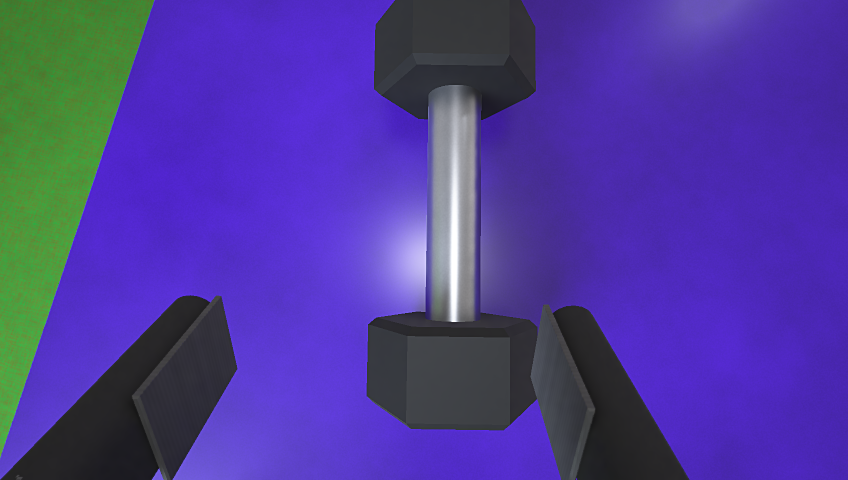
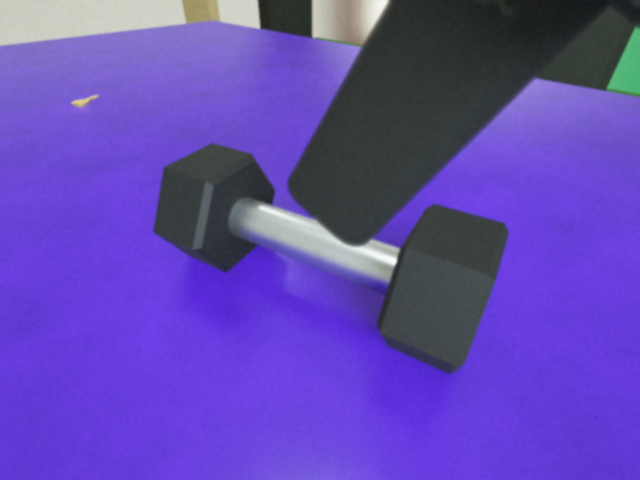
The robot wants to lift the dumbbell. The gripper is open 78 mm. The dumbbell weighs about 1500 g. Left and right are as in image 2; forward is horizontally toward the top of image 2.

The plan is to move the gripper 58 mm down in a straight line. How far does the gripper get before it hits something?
About 40 mm
